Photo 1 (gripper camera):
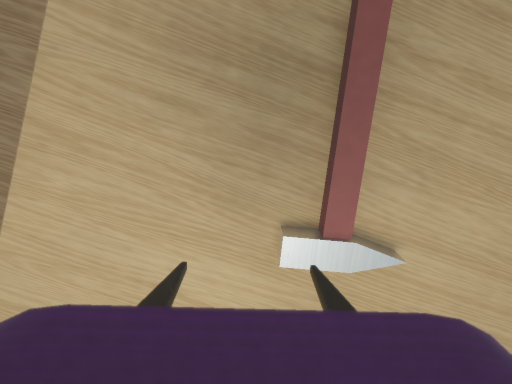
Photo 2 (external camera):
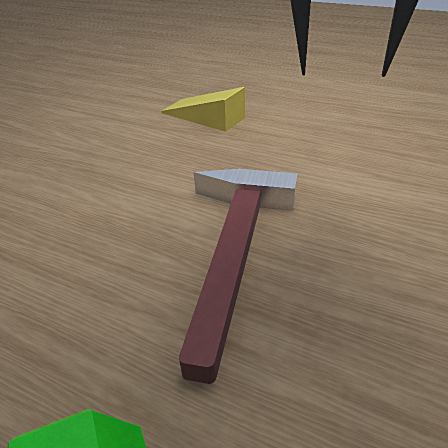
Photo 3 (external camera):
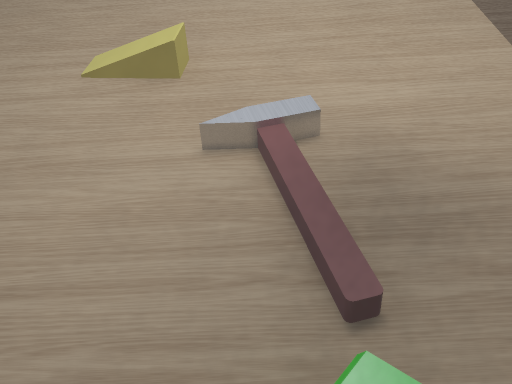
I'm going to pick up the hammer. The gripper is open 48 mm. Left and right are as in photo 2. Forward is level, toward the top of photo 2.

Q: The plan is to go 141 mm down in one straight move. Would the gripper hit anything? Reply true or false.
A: true
